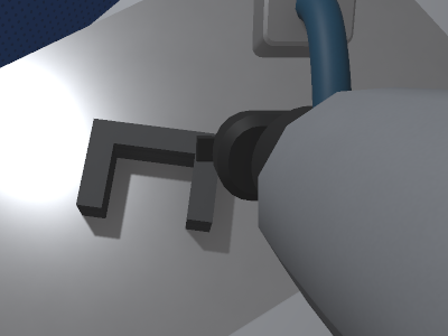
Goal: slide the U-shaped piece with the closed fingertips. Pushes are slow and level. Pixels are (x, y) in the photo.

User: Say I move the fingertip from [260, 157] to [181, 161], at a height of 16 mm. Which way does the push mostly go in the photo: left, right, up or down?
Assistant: left

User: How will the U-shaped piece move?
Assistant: It slides along with almost no turn.
